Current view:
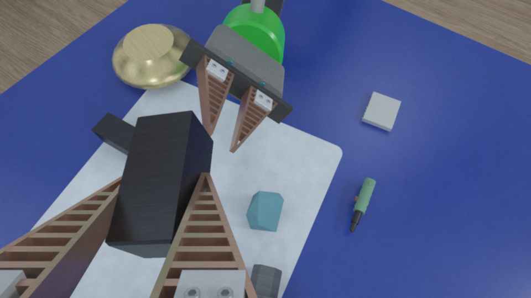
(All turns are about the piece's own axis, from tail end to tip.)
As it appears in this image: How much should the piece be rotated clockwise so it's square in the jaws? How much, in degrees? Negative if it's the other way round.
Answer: 12

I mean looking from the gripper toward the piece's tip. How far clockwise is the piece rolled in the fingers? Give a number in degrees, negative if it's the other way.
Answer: -12
